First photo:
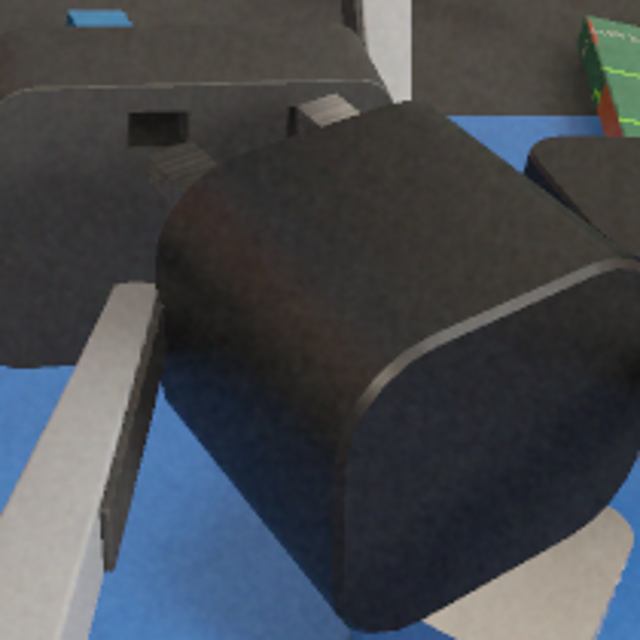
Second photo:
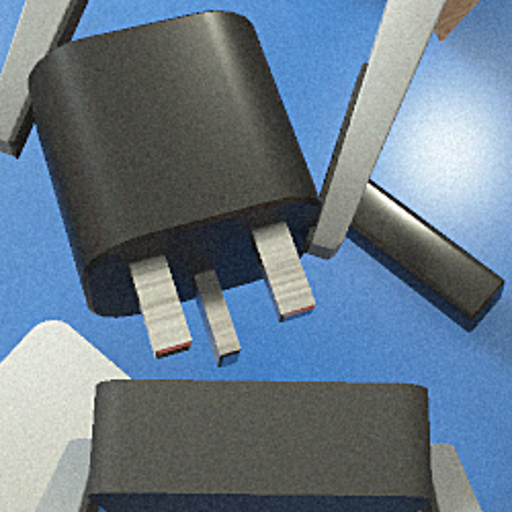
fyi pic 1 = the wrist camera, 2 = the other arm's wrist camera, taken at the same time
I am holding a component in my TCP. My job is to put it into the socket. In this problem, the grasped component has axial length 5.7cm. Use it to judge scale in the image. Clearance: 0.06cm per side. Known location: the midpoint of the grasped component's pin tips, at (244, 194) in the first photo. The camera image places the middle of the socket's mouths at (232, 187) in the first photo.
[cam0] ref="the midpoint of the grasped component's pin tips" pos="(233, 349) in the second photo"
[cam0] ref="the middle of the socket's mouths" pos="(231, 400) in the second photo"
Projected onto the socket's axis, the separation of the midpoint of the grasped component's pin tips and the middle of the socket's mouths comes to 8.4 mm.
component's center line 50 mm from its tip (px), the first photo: (468, 411)
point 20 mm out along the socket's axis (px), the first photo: (259, 269)
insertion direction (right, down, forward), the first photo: [-0.28, -0.39, 0.88]
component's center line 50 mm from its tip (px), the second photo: (153, 110)
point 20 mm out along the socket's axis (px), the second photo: (234, 293)
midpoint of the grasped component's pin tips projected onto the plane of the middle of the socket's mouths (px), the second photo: (231, 396)
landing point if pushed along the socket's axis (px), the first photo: (233, 161)

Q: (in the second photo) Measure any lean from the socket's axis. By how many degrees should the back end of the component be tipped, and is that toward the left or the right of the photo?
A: 19°, toward the right.

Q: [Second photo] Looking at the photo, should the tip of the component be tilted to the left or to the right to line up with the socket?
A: To the left.

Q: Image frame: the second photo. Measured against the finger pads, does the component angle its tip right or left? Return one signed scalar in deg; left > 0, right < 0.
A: -36

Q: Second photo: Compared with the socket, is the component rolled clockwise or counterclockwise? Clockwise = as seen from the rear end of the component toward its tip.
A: counterclockwise

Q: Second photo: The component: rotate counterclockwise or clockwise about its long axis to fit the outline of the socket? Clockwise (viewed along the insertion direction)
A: clockwise

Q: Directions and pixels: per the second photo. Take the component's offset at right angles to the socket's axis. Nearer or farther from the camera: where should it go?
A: farther
